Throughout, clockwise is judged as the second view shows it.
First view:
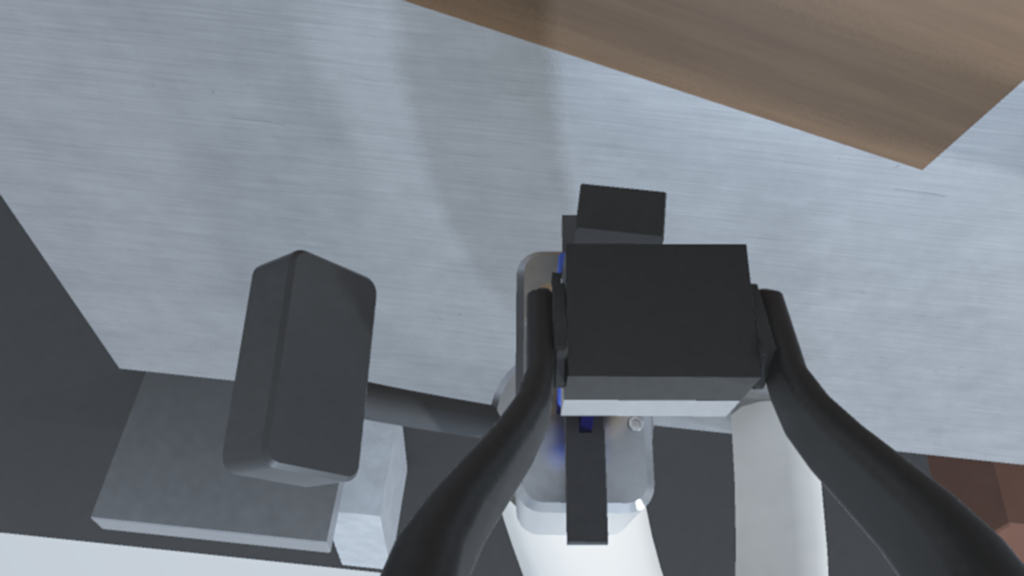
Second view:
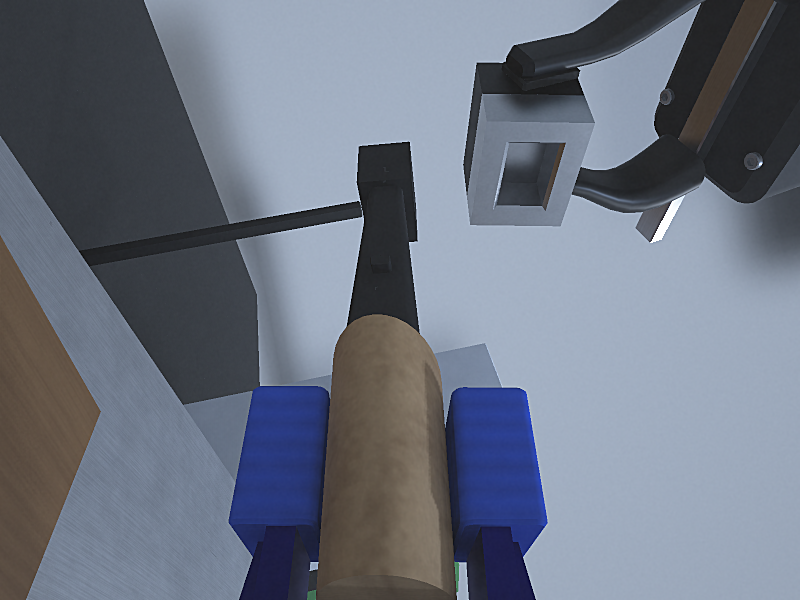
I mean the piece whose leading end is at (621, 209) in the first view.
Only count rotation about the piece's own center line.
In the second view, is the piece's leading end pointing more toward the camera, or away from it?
Away

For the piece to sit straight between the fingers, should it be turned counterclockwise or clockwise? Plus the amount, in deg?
7° clockwise
